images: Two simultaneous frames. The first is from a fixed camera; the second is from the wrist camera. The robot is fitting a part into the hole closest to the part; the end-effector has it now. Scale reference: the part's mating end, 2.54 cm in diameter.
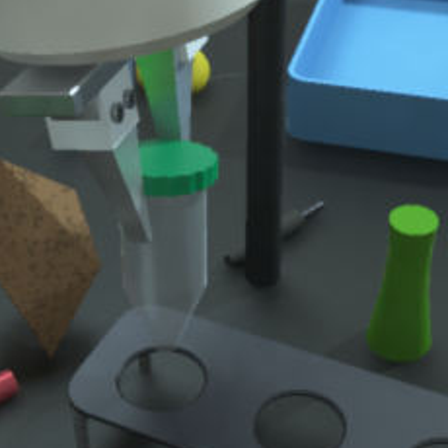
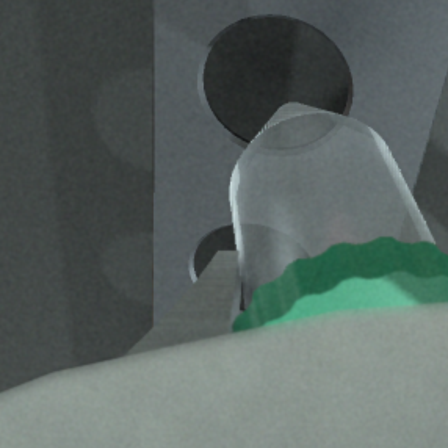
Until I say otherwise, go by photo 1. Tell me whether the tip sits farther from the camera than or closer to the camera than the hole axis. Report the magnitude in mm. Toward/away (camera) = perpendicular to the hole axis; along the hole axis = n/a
farther, 3.7 mm
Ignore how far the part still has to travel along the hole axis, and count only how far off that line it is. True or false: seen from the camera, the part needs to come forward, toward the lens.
True
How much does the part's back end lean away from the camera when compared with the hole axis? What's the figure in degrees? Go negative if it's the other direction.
14
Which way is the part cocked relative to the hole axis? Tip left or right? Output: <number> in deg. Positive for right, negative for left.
-2
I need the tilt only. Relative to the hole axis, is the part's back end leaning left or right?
right
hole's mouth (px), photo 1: (161, 377)
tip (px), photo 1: (165, 347)
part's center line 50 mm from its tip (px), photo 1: (163, 198)
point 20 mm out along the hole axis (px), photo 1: (158, 331)
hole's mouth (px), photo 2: (274, 90)
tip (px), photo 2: (292, 119)
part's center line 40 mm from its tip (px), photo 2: (335, 259)
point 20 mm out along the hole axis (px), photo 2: (259, 150)
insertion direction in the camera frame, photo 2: [0.10, -0.66, 0.74]
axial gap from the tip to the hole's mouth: 9.3 mm
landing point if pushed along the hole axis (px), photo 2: (297, 92)
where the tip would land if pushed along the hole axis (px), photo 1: (167, 368)
